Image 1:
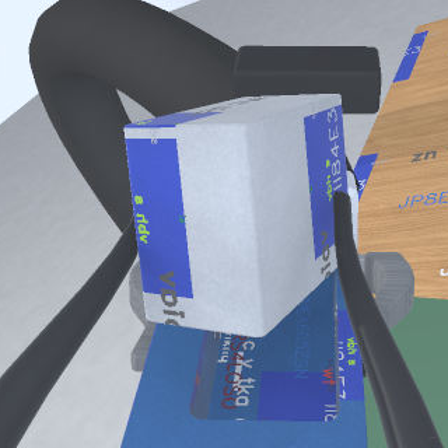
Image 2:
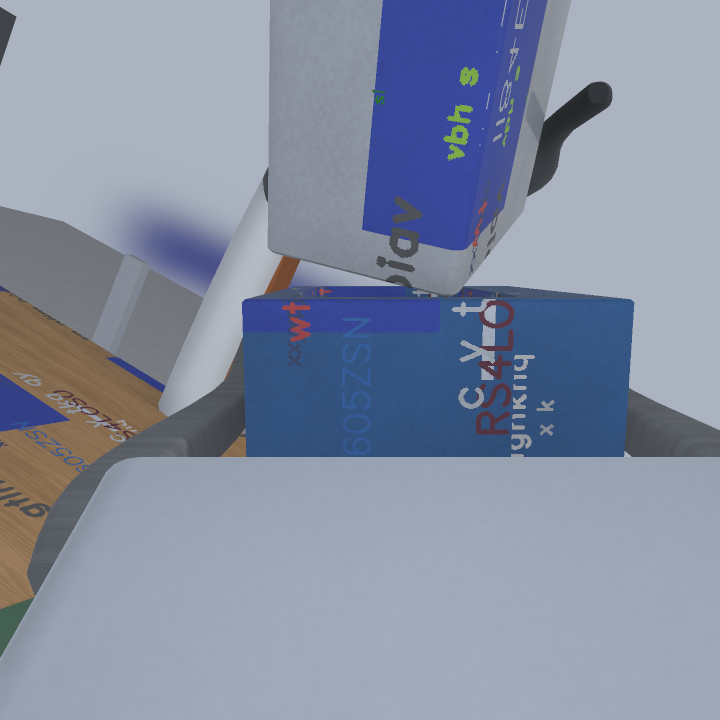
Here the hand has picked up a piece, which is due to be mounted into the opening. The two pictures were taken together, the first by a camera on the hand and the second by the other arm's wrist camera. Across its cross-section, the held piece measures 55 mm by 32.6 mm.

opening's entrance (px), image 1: (272, 322)
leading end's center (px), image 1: (259, 283)
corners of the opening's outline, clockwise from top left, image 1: (221, 249), (335, 250), (340, 421), (186, 419)
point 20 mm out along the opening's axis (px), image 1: (269, 266)
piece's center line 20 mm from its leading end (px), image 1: (253, 209)
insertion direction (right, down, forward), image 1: [0.00, 0.87, 0.49]
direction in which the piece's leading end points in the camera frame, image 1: [0.08, 0.99, 0.12]
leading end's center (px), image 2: (412, 228)
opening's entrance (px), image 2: (395, 290)
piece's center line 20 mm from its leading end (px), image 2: (427, 117)
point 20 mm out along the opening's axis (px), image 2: (396, 186)
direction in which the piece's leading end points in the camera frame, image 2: [-0.09, 0.86, 0.51]
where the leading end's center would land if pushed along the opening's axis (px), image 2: (412, 291)
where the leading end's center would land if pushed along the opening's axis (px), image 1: (261, 315)
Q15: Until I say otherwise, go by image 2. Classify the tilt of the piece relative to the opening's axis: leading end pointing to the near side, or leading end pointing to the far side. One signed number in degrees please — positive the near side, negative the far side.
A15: -22
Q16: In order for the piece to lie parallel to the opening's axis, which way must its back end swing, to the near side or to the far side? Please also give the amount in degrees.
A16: 22 degrees to the far side
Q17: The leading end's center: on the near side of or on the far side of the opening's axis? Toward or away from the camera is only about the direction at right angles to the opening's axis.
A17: near side
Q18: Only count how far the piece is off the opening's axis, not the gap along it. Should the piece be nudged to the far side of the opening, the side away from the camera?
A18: Yes
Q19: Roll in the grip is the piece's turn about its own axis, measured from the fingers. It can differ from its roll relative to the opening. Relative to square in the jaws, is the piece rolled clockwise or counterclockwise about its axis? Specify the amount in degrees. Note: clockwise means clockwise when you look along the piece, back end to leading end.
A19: 26 degrees clockwise
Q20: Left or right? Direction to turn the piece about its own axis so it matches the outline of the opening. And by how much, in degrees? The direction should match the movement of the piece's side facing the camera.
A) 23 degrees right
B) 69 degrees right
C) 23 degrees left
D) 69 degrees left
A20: A
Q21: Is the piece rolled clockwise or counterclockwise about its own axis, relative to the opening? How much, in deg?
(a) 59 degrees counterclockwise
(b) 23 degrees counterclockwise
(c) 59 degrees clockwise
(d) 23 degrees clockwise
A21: d
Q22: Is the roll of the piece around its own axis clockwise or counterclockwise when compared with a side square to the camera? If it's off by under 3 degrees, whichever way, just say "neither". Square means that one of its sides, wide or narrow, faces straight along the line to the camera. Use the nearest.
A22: clockwise
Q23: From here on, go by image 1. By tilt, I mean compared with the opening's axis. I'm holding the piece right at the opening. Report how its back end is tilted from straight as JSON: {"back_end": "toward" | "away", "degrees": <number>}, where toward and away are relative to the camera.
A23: {"back_end": "away", "degrees": 23}
